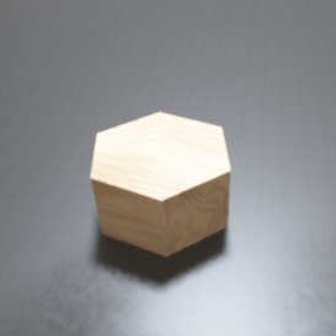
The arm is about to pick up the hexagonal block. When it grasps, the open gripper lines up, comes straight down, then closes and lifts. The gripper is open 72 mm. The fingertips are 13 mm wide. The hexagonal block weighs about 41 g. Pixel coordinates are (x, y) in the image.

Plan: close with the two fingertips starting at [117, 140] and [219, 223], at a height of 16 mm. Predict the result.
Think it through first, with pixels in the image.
Way in: clear.
The fingers overlap it by 13 mm from their tips.
Width at the pads: 52 mm
Once gripped, the pads press on it about 5° from head-on.
Weight: about 41 g
Center of mass: [162, 179], 1 mm horizontally from the middle of where it's gripped
The pads can hold that.
Answer: It's held firmly, and lifts cleanly.
